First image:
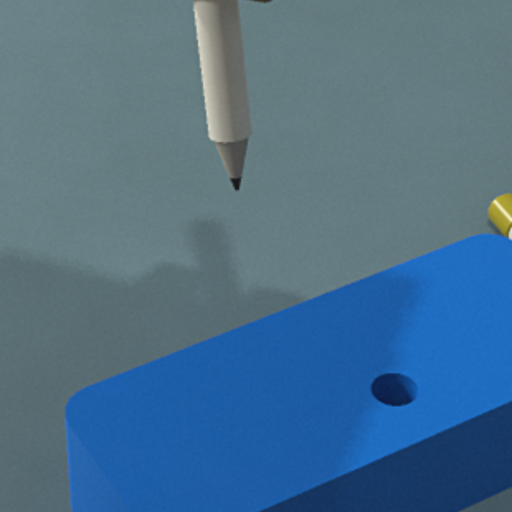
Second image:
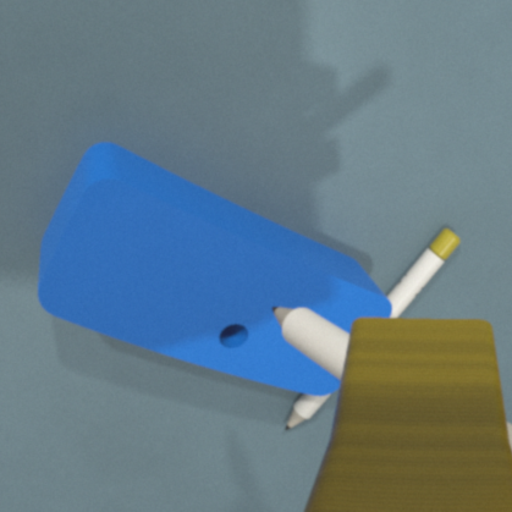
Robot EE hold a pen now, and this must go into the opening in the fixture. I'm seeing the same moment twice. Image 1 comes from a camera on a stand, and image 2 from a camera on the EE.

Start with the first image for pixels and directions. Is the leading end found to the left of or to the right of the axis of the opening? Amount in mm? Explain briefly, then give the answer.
Leading end at (237, 189), opening at (394, 389)
Gap along the axis ≈ 33.0 mm
Pushed straight in, it lands at (235, 327)
Its miss has a component of 161.7 px left
Scale that way ≈ 5.44 px/mm
Offset = 161.7 / 5.44 = 29.7 mm
Final answer: Left, 29.7 mm

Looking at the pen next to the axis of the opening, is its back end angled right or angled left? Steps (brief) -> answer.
Leading end at (237, 189)
30 mm back along its center line: (219, 29)
If it were straight, that would be at (238, 49)
The difference has a component of 23.0 px left
At about 5.87 px/mm, that's 23.0 / 5.87 = 3.9 mm
Its back end leans asin(3.9 / 30) = 7° that way, so its leading end points right
Final answer: Left

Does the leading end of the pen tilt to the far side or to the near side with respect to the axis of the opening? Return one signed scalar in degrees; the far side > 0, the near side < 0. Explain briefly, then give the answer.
If it were straight, the pen would be seen about 52° from end-on
It's seen about 68° from end-on
Its back end leans 68 - 52 = 16° to the far side, so its leading end points to the near side
Final answer: -16

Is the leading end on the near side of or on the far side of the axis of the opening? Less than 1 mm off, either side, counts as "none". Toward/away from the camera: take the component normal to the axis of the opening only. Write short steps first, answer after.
The first image: leading end at (237, 189), opening at (394, 389)
The second image: leading end at (273, 308), opening at (233, 336)
Let g be the gap along the axis, d the offset away from the first image's camera, and s the offset to the right in the first image
s ≈ -29.7 mm
In the first image it looks 32.2 mm out along the axis: 0.72 g + 0.69 d + 0.04 s = 32.2
In the second image it looks 9.9 mm across the axis (right is positive): 0.99 d + 0.14 s = 9.9
Solving: g = 32.8 mm, d = 14.2 mm
Final answer: Far side

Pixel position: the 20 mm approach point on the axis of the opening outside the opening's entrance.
(401, 306)

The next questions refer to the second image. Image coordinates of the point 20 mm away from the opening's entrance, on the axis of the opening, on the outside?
(254, 383)

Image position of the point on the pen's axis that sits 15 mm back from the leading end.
(311, 334)

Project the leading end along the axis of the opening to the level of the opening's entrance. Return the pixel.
(234, 233)
